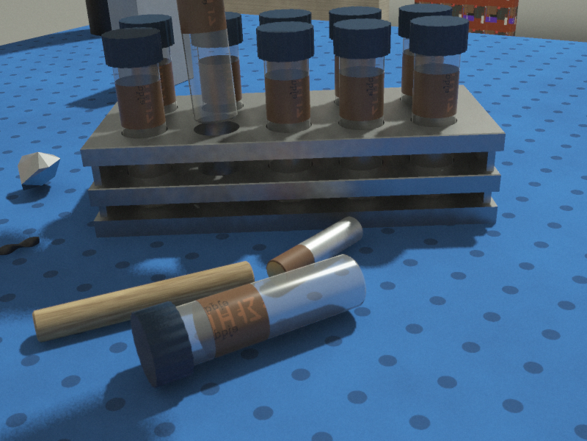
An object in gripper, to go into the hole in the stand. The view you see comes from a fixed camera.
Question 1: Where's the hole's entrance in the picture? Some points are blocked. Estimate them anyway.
[216, 127]

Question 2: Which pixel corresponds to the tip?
[216, 118]

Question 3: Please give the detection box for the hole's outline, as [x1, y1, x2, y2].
[193, 120, 239, 135]

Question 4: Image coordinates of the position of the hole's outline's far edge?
[216, 120]

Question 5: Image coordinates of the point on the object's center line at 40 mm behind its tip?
[202, 17]

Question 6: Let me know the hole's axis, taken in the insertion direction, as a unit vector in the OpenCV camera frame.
[0.04, 0.89, 0.45]

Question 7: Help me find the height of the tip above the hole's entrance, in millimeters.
4 mm

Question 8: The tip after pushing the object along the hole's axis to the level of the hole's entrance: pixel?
[216, 127]

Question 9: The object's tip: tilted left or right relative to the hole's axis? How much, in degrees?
right, 2°

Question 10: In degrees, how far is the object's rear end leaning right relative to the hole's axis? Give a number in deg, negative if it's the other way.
-2

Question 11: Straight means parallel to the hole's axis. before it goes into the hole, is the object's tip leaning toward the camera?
yes

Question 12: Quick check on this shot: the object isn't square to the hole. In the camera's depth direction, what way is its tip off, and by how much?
Toward the camera, 6°
